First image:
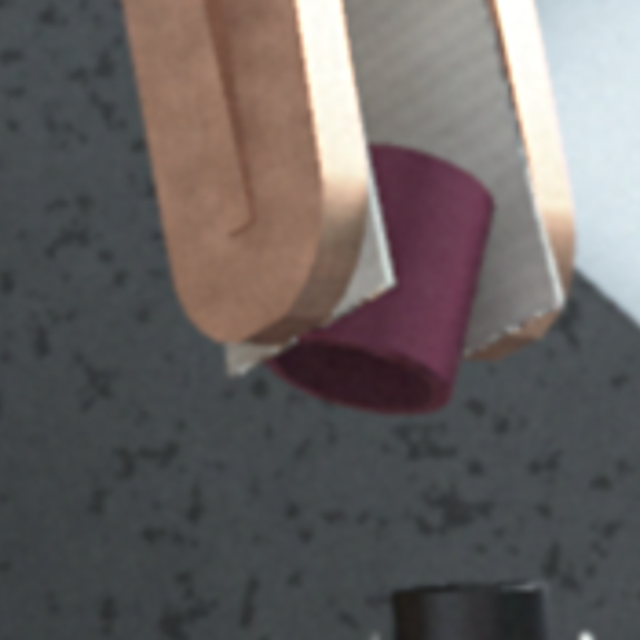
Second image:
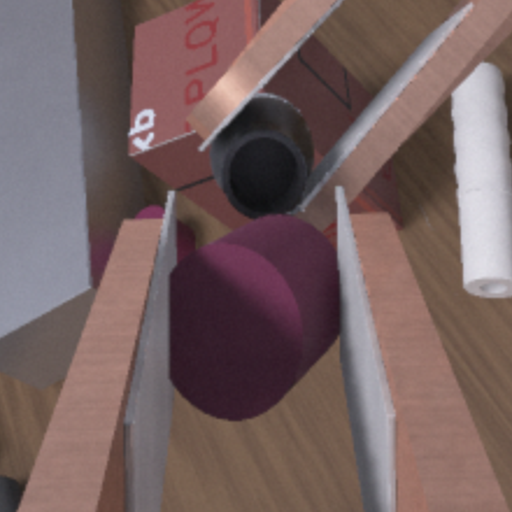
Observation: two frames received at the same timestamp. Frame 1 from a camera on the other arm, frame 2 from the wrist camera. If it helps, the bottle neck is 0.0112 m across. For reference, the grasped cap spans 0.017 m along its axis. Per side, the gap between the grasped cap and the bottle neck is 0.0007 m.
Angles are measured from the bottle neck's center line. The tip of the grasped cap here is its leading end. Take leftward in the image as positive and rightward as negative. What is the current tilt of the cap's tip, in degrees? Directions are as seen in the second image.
-21°
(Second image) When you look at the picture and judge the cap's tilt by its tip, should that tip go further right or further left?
The tip should go further left.
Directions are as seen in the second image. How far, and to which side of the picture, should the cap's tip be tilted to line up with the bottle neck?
21° to the left
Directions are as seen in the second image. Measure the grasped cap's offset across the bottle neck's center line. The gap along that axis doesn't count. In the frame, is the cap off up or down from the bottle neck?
down
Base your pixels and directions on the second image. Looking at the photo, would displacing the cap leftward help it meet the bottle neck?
Yes
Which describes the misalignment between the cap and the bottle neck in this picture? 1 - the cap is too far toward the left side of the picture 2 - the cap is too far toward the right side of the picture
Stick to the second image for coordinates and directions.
2
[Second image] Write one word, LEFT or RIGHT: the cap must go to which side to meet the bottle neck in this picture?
LEFT
